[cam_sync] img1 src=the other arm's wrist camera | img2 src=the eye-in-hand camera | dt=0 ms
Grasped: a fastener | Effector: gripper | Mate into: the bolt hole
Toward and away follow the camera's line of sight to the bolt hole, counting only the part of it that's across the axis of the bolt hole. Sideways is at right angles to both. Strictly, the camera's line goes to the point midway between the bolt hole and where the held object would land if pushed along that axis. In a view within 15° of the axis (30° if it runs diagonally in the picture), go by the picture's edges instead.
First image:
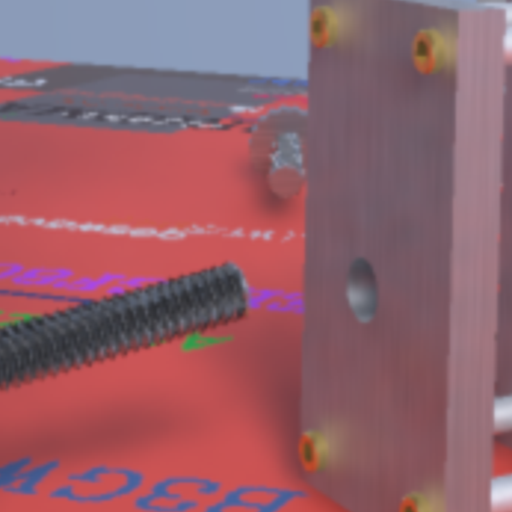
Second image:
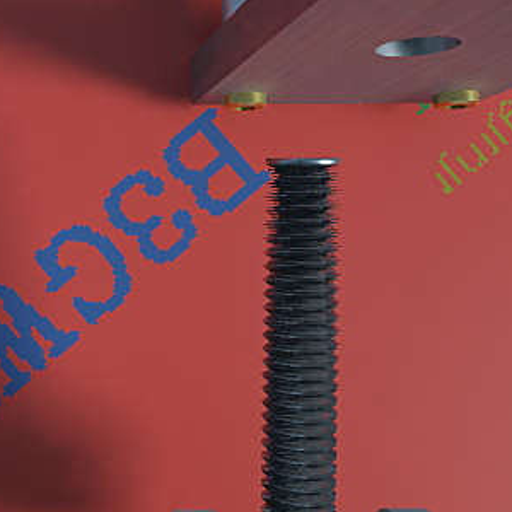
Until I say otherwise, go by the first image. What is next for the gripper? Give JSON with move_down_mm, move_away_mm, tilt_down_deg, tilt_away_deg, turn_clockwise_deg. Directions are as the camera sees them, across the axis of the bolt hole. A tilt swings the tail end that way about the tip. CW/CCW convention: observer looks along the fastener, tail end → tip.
{"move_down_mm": 2.0, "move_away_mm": -12.1, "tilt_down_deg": -8, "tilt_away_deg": -2, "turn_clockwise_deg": 0}
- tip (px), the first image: [238, 290]
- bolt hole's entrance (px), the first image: [362, 289]
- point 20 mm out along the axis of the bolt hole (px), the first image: [216, 309]
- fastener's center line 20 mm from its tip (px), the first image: [89, 333]
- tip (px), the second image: [302, 157]
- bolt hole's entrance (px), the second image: [417, 46]
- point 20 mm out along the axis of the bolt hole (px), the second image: [426, 234]
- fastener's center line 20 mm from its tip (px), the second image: [300, 343]
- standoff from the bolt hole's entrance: 11.6 mm
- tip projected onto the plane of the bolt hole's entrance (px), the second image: [298, 50]
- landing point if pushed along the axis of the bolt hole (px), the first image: [318, 279]

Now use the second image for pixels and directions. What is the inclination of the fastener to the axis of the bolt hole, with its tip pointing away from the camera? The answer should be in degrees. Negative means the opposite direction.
-8
